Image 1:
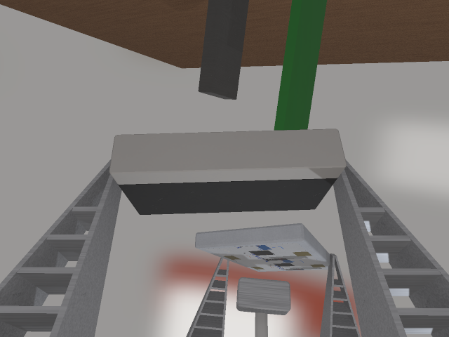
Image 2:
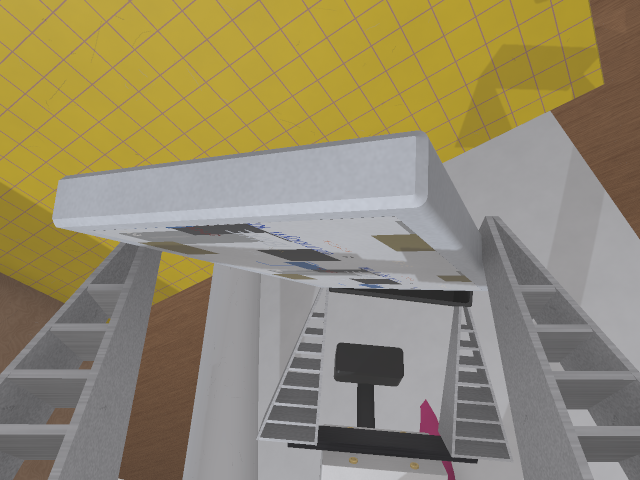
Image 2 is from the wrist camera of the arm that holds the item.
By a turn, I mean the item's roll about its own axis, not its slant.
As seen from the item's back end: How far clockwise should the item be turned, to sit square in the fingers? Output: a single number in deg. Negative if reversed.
-4
